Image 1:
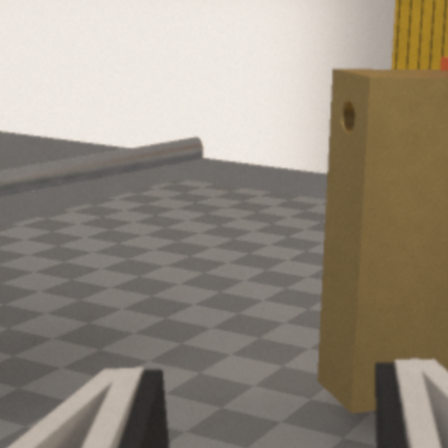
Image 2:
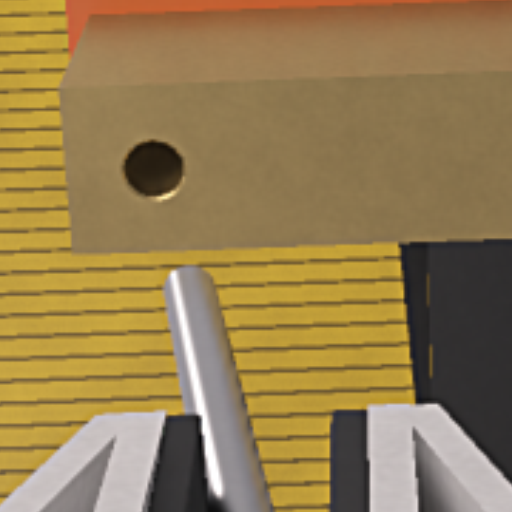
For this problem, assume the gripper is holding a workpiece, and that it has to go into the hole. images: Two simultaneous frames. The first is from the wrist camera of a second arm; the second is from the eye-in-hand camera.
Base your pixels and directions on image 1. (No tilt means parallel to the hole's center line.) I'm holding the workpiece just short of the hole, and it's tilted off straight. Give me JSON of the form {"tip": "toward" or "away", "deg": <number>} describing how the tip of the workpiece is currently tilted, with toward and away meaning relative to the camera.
{"tip": "away", "deg": 3}
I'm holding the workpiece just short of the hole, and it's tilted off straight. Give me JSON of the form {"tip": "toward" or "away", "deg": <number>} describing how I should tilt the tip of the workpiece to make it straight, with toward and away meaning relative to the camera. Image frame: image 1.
{"tip": "toward", "deg": 3}
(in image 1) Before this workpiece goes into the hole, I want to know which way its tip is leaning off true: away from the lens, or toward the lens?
Away from the lens
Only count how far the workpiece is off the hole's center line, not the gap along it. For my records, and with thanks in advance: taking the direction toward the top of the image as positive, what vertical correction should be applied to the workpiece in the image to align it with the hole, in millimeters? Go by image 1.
+5.4 mm
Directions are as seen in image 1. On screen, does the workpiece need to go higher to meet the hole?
Yes
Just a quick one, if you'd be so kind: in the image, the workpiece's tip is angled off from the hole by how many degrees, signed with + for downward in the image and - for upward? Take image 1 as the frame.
-9°
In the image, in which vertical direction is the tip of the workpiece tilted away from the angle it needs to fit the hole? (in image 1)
Up
